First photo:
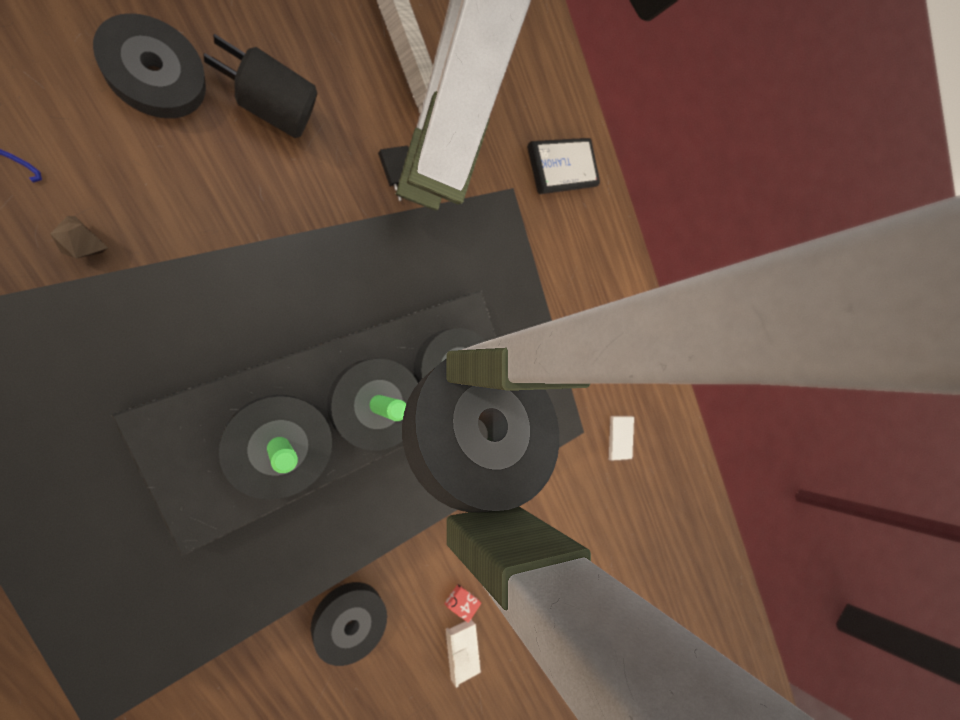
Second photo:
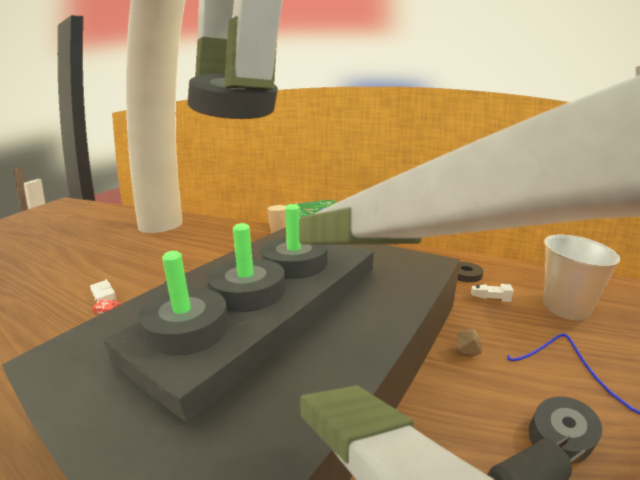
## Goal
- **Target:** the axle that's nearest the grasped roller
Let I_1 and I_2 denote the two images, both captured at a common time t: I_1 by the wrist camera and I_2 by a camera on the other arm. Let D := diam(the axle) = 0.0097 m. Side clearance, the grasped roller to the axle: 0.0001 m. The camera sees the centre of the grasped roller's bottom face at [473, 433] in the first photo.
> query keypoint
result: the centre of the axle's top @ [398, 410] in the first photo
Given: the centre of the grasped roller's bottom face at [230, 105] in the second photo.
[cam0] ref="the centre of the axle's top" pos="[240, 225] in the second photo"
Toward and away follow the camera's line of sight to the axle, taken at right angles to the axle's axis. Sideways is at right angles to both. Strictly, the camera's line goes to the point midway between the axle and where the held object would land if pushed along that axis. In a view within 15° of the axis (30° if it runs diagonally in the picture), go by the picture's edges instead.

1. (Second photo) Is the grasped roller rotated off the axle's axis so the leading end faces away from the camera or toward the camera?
away

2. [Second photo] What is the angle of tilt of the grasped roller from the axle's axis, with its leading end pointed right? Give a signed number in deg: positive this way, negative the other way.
-8

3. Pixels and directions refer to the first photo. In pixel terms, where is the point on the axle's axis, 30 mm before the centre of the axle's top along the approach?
[423, 418]

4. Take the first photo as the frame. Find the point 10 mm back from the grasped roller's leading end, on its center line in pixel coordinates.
[488, 426]

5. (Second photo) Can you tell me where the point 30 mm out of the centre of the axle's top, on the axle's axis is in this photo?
[237, 173]

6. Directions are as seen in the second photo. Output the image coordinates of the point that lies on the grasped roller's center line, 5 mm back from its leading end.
[231, 96]

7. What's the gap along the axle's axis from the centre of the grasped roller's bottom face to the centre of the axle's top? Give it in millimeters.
67.5 mm

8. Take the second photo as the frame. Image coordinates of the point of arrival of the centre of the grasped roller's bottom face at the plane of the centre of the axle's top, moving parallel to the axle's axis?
[238, 225]

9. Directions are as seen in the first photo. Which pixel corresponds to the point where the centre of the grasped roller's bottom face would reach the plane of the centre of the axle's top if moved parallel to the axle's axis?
[402, 410]

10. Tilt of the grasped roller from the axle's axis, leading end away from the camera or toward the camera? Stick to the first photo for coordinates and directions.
away

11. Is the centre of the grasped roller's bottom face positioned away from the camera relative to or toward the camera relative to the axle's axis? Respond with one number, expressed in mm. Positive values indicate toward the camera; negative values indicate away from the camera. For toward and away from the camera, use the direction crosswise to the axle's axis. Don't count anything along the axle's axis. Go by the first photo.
-1.7

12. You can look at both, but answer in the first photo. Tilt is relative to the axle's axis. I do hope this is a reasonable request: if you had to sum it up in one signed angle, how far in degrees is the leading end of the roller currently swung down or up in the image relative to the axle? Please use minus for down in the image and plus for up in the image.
-18°
